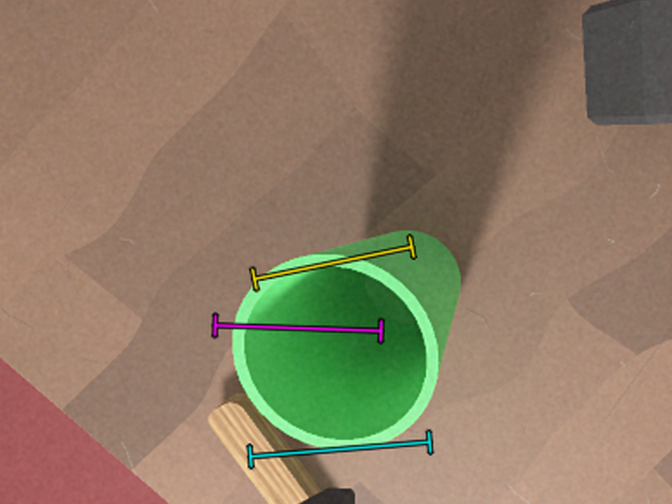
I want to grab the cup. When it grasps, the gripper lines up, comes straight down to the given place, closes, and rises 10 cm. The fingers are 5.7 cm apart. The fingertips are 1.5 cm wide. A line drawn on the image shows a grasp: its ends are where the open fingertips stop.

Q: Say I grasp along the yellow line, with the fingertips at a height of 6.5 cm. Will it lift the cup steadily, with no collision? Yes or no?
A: No
